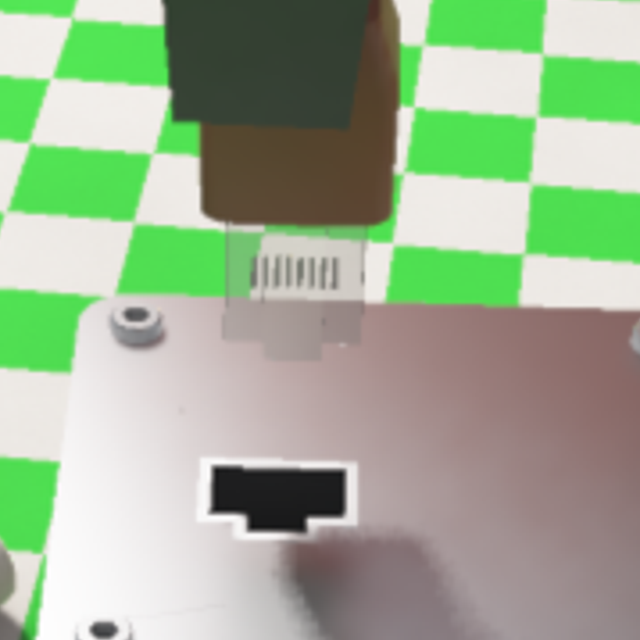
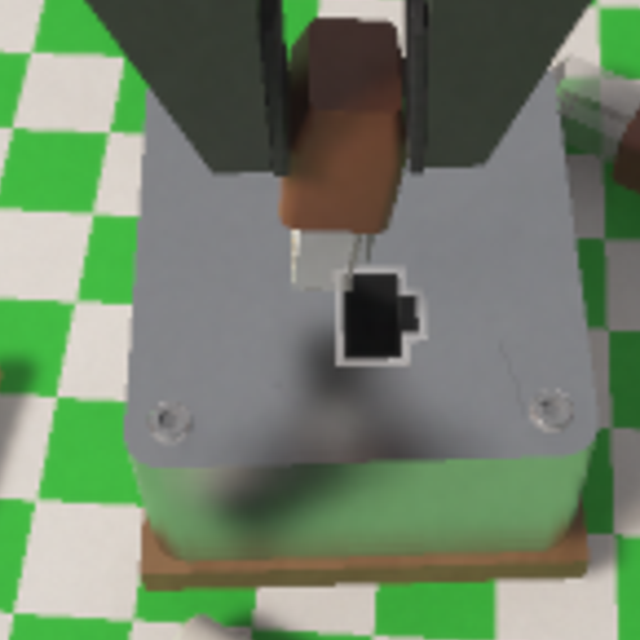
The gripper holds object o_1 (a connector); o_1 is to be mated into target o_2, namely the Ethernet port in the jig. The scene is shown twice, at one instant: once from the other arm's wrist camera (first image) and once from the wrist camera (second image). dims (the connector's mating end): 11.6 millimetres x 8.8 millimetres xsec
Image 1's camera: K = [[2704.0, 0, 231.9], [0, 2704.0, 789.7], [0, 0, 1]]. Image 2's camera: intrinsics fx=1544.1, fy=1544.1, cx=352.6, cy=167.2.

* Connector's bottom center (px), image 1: (293, 318)
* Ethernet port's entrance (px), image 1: (277, 492)
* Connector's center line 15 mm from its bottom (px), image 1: (297, 181)
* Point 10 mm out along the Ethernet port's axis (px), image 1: (280, 400)
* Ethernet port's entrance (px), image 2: (371, 315)
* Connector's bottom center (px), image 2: (319, 248)
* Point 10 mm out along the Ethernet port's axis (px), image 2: (371, 273)
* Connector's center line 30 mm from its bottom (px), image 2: (350, 88)
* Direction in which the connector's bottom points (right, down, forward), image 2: [-0.12, 0.58, 0.81]
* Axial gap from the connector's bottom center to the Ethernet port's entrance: 14 mm
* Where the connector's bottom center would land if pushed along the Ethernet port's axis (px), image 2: (323, 311)
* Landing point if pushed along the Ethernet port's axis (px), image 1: (288, 450)
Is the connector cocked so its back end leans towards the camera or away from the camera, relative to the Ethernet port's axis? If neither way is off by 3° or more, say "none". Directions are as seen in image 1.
Towards
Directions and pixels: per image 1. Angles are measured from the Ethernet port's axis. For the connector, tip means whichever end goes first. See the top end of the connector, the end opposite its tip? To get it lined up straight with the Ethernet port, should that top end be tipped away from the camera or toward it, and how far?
Away from the camera, 8 degrees.
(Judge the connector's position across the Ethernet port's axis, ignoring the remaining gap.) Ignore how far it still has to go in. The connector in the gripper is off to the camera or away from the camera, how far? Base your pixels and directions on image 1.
Away from the camera, 6 mm.
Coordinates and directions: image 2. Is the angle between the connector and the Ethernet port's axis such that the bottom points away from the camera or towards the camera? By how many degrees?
0°
